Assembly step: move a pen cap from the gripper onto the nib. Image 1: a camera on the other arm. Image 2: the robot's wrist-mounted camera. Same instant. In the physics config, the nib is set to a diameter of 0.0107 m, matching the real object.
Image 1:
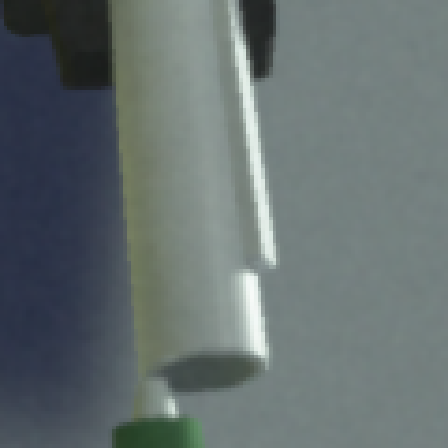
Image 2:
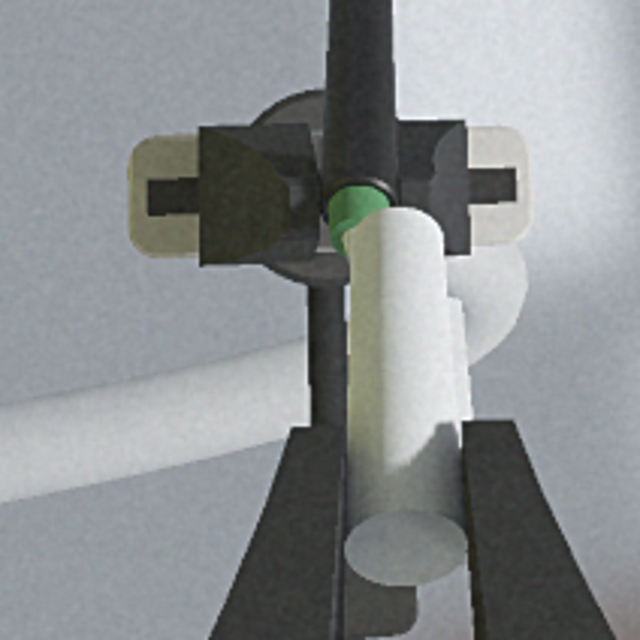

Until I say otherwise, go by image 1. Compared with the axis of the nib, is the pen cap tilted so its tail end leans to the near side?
No

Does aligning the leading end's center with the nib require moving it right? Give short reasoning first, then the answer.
Leading end at [204, 374], nib at [152, 382]
Gap along the axis ≈ 2.0 mm
Pushed straight on, it lands at [206, 391]
Its miss has a component of 53.0 px right
Scale that way ≈ 9.02 px/mm
Offset = 53.0 / 9.02 = 5.9 mm
=> No

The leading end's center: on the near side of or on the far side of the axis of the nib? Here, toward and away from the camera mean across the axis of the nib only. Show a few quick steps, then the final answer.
Image 1: leading end at [204, 374], nib at [152, 382]
Image 2: leading end at [396, 241], nib at [358, 259]
Let g be the gap along the axis, d the offset away from image 1's camera, and s the offset to the right in image 1
s ≈ 5.9 mm
In image 1 it looks 0.3 mm out along the axis: 0.97 g - 0.26 d = 0.3
In image 2 it looks -2.9 mm out along the axis: 0.71 g - 0.7 d + 0.03 s = -2.9
Solving: g = 2.0 mm, d = 6.5 mm
=> Far side
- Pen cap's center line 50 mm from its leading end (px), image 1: [164, 7]
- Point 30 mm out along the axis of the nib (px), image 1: [130, 132]
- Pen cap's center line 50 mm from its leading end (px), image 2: [405, 508]
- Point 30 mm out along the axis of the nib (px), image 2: [357, 410]
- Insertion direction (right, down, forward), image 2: [-0.04, -0.57, 0.82]
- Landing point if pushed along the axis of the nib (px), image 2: [396, 232]

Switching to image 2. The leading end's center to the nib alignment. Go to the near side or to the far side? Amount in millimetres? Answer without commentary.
Far side, 5.9 mm

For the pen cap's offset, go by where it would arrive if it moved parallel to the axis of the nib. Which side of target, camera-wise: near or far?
Near.

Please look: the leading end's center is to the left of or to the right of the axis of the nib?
Right

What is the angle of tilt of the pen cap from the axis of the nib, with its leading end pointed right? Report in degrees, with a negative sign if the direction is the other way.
0
